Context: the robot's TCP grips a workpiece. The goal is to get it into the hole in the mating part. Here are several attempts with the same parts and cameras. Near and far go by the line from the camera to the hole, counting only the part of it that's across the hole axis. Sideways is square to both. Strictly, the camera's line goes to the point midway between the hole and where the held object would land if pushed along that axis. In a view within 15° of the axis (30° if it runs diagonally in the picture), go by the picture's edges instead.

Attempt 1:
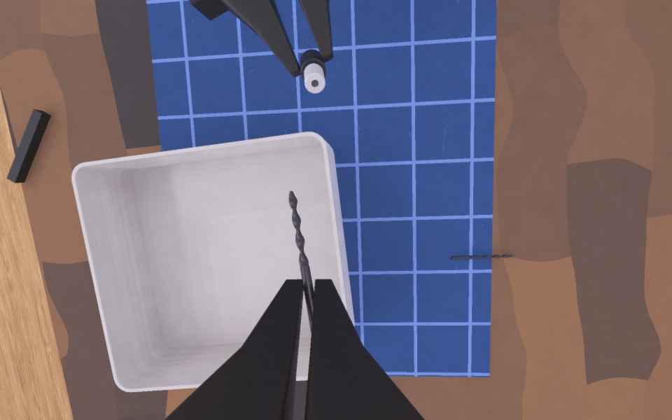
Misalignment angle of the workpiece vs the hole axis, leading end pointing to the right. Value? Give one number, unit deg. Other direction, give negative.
-7
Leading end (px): x=291, y=192

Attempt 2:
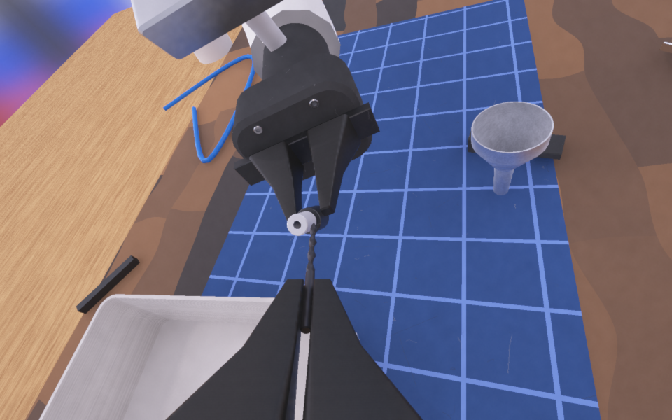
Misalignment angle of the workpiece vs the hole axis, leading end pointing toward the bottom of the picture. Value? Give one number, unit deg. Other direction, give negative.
-29
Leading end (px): x=314, y=226

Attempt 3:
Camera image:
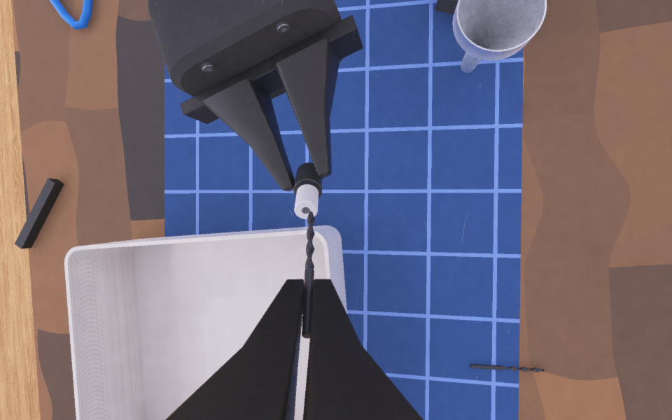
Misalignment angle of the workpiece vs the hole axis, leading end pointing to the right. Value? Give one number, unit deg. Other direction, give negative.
-2
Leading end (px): x=311, y=213
